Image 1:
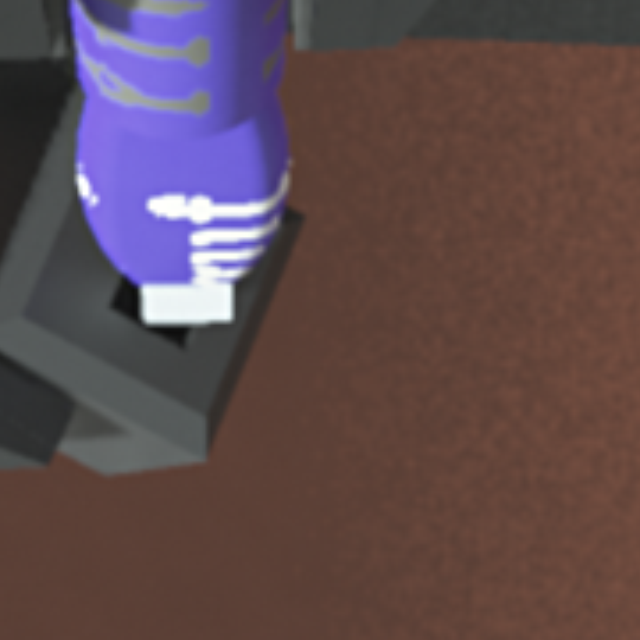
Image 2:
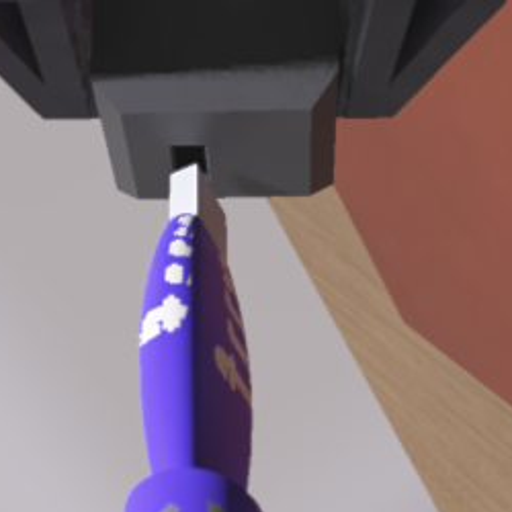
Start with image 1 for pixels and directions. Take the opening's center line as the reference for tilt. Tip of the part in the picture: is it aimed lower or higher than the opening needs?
lower
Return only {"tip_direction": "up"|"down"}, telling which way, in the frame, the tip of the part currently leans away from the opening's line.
{"tip_direction": "down"}
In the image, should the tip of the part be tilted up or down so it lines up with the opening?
up
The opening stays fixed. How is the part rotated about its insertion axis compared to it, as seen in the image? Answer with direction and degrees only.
counterclockwise 23 degrees
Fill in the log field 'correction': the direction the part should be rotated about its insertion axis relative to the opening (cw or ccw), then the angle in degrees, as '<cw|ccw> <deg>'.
cw 23
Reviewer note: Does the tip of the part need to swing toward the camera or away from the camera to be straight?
The tip needs to swing 22° toward the camera.
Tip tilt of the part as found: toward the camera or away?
As found, the tip is tilted 22° away from the camera.
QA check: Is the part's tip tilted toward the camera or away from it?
The tip is tilted 22° away from the camera.
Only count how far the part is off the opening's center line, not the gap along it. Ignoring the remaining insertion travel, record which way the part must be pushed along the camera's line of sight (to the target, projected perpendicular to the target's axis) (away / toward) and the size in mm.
Toward, 1 mm
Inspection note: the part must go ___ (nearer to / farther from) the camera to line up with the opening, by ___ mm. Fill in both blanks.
Nearer to, 1 mm
